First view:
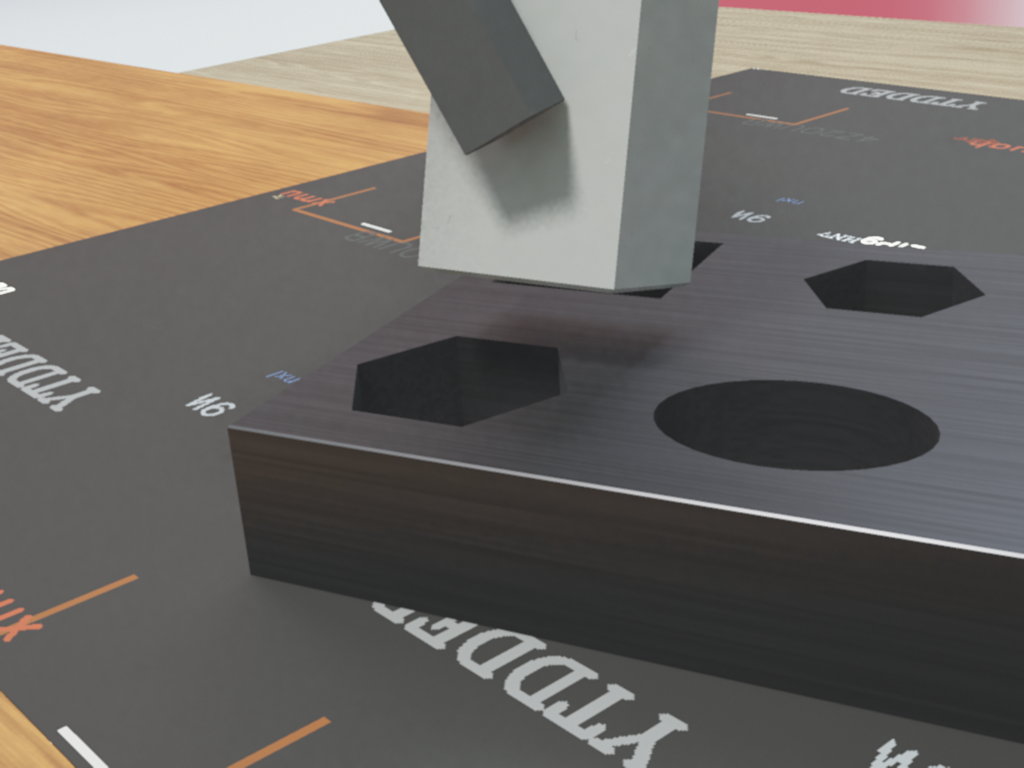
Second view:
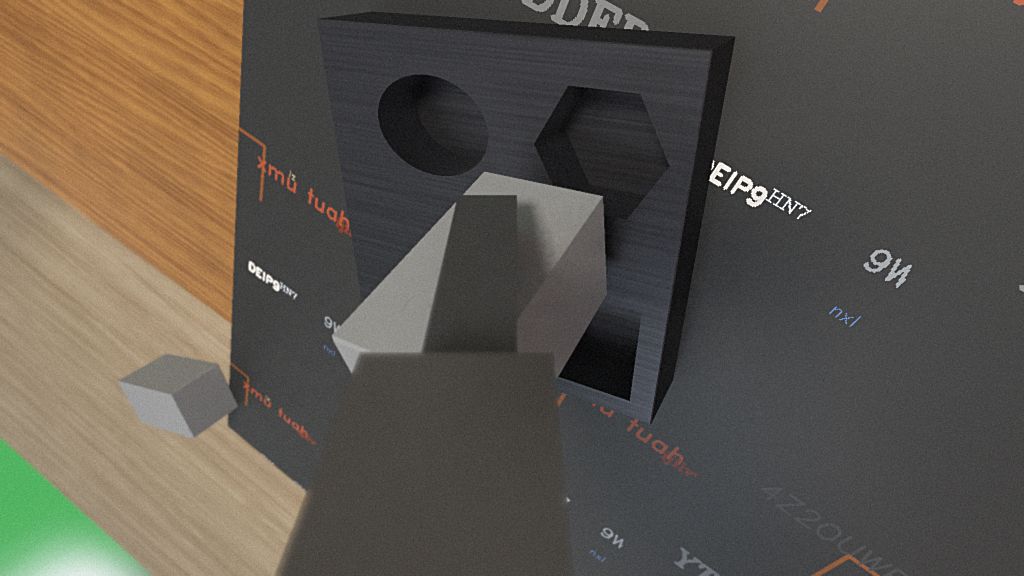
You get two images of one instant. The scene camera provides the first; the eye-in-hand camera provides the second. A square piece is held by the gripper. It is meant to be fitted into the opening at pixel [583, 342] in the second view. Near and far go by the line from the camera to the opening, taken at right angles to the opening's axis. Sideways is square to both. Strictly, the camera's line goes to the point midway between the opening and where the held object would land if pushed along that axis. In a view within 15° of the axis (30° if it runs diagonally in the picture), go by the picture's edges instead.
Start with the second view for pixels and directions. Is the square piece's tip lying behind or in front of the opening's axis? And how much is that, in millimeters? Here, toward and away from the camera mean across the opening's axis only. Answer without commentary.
In front, 31.4 mm
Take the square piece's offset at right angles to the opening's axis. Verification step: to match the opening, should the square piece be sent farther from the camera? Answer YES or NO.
YES
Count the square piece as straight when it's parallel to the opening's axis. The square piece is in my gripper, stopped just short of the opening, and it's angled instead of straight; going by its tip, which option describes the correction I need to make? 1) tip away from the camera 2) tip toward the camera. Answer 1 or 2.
1
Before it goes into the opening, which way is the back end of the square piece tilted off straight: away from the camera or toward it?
The back end is tilted 15° away from the camera.
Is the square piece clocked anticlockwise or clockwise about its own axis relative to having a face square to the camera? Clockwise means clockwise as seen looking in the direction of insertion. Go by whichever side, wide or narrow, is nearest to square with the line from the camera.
Anticlockwise
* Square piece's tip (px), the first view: (558, 278)
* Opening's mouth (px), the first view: (609, 262)
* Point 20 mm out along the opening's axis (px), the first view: (605, 167)
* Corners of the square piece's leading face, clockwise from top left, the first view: (423, 270), (514, 266), (684, 286), (611, 293)
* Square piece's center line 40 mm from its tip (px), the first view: (578, 47)
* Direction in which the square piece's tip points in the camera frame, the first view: [-0.08, 0.99, 0.15]
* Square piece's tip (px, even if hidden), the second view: (548, 233)
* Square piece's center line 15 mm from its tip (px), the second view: (524, 265)
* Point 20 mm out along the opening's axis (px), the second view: (558, 375)
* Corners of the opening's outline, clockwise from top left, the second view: (537, 282), (641, 311), (629, 401), (534, 368)
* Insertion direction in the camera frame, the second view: [0.48, -0.45, 0.75]
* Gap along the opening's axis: 11.5 mm
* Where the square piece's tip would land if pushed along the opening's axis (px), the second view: (565, 219)
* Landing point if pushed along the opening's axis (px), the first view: (561, 339)
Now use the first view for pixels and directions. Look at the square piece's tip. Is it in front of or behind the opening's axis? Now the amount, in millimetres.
In front, 43.4 mm
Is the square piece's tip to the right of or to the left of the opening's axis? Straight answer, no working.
Left
